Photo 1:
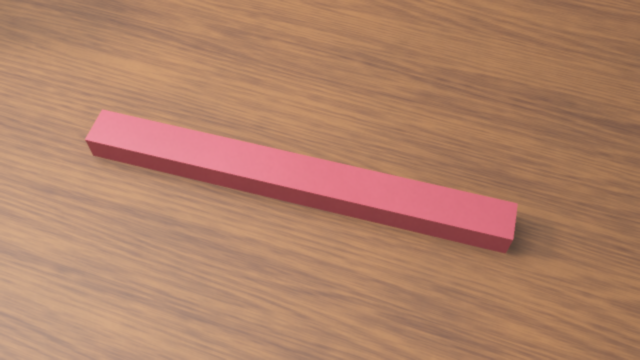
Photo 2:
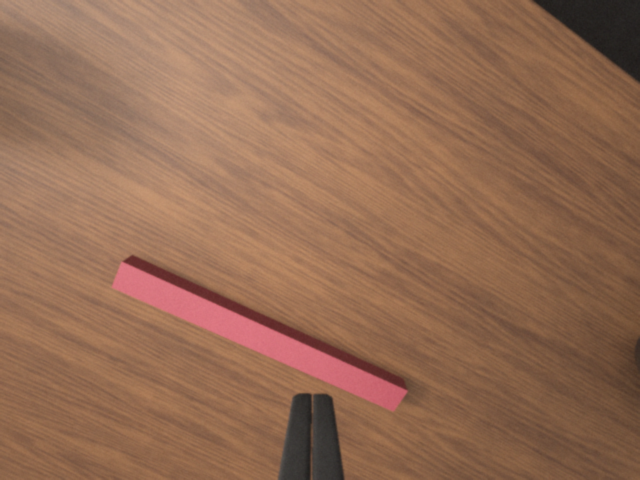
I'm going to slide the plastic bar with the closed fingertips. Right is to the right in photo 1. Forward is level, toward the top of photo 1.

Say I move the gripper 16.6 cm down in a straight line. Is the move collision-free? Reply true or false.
true
